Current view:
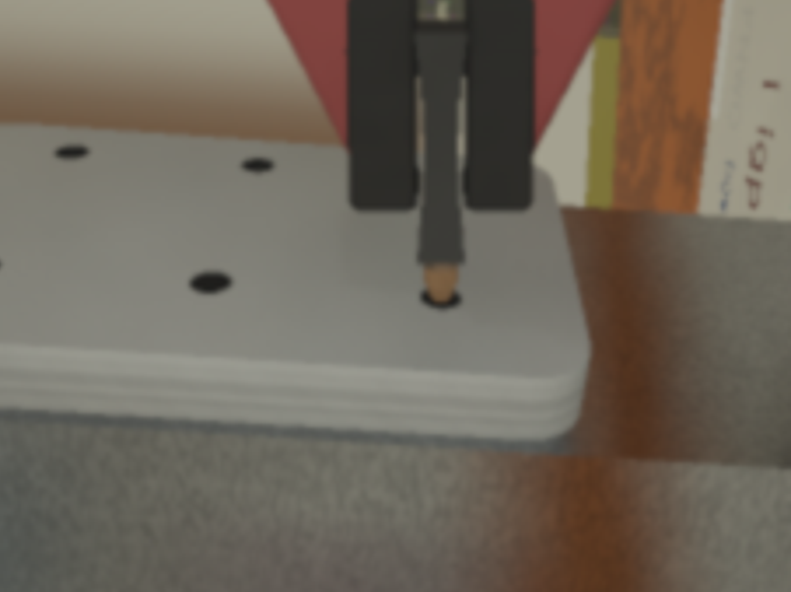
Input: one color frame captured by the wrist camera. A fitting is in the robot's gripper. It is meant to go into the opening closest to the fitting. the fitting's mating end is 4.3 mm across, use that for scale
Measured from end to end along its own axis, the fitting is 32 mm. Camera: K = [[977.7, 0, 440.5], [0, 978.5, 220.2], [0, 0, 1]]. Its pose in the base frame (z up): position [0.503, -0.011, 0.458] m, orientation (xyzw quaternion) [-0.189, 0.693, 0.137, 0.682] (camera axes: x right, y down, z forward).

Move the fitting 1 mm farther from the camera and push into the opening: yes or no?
No. Swing the fitting's tail end 4.7° right and 8.8° closer to the camera, pivoting on its tip. Then make that move, and slide it straight in.
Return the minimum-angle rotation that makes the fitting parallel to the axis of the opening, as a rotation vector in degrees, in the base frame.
[4, 0, -9]
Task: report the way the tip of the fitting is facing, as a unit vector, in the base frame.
[-0.13, 0.99, -0.08]
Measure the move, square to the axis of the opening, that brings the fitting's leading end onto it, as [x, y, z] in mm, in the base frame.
[1.3, 0.0, 0.0]
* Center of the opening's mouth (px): (440, 297)
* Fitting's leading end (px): (441, 298)
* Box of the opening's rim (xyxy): [420, 286, 460, 308]
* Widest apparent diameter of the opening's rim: 40 px
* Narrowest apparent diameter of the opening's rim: 22 px
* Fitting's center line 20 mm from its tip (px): (441, 136)
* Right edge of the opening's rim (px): (460, 299)
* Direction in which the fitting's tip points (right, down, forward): [0.00, 0.95, 0.33]
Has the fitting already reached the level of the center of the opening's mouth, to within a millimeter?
Yes
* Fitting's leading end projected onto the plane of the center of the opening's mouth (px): (440, 303)
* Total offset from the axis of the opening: 1 mm
